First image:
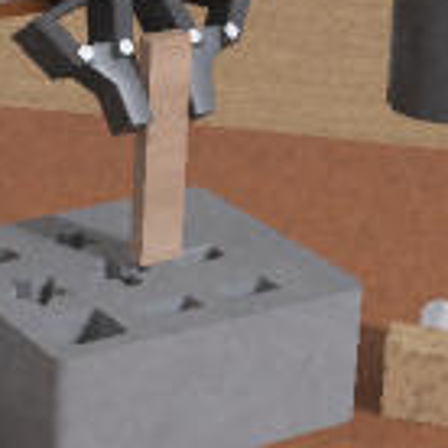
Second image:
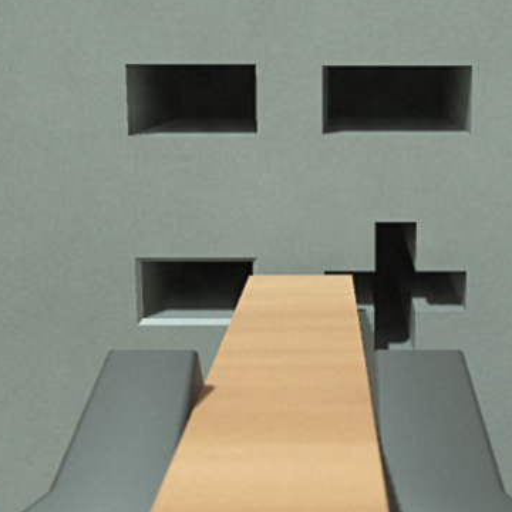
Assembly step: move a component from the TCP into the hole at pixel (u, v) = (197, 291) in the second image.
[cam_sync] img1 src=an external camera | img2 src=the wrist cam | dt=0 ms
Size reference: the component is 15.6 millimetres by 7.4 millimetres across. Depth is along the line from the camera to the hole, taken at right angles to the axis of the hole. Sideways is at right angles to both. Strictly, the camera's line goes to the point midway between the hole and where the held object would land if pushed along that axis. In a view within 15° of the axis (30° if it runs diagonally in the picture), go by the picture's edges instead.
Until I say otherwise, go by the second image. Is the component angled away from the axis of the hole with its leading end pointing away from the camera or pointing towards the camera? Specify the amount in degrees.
3° away
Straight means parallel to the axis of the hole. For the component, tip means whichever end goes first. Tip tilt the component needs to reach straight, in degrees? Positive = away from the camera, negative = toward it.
-3°
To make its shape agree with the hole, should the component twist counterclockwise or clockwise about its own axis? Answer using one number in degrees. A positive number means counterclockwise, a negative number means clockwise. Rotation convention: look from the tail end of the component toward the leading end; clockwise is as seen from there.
0
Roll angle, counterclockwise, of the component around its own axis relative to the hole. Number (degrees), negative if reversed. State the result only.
0
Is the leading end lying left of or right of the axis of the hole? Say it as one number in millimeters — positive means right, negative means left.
+15.4
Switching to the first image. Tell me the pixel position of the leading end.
(155, 258)
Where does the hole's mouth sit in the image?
(196, 255)
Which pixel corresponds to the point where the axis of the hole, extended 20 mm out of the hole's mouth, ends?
(199, 200)
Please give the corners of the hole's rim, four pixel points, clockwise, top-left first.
(167, 254), (210, 245), (225, 255), (182, 264)
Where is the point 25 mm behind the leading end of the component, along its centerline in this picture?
(158, 190)
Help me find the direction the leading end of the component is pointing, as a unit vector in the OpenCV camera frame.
[-0.03, 0.93, 0.36]
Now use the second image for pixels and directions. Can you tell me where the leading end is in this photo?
(300, 298)
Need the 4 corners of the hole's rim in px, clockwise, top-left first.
(139, 262), (252, 262), (253, 320), (142, 320)
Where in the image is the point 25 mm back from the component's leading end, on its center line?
(295, 344)
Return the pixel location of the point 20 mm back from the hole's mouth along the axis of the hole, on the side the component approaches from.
(171, 331)
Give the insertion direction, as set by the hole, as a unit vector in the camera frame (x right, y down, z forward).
[0.00, -0.16, 0.99]
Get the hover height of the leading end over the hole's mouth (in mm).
2.0
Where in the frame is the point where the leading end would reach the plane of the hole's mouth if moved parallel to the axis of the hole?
(301, 295)
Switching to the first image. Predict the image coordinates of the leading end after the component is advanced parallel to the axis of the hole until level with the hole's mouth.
(155, 263)
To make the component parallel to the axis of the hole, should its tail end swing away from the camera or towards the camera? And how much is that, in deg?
3° away
